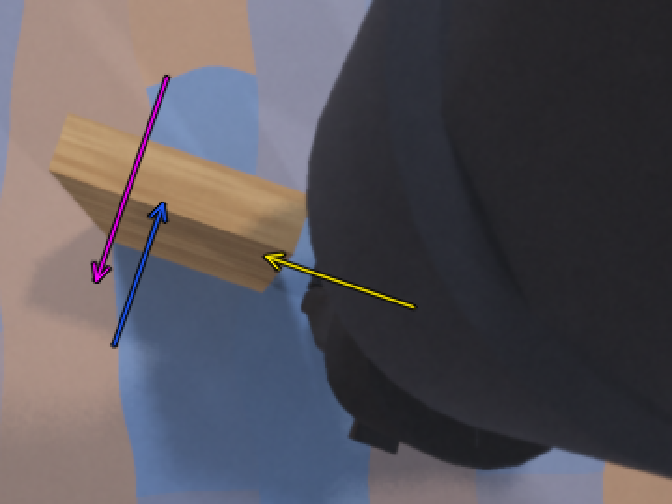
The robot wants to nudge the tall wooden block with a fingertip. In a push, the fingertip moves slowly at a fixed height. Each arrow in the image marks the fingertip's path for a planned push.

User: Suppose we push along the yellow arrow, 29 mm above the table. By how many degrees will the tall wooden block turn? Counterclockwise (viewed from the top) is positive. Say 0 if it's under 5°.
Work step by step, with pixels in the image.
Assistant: The push goes from (414, 307) to (266, 256).
In the image, it goes mostly left.
The center of mass is at (188, 223). Projected to the push's height, it's at (190, 235).
The push's line passes through the center of mass.
Pushing left, through the center of mass, slides it with almost no turn.
Answer: 0
